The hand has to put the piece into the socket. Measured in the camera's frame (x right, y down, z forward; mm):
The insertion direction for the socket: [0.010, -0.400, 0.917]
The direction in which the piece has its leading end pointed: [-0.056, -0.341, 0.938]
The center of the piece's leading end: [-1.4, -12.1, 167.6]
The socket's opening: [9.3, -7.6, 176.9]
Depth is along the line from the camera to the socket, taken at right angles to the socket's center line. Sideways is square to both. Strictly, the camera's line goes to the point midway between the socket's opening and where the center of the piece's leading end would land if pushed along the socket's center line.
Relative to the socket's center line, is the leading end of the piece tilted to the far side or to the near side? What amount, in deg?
Far side, 3°
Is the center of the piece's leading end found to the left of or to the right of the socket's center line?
Left
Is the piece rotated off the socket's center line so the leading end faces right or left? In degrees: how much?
Left, 4°
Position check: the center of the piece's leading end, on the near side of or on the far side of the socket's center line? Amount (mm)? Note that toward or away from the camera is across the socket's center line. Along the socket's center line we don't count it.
Near side, 8 mm
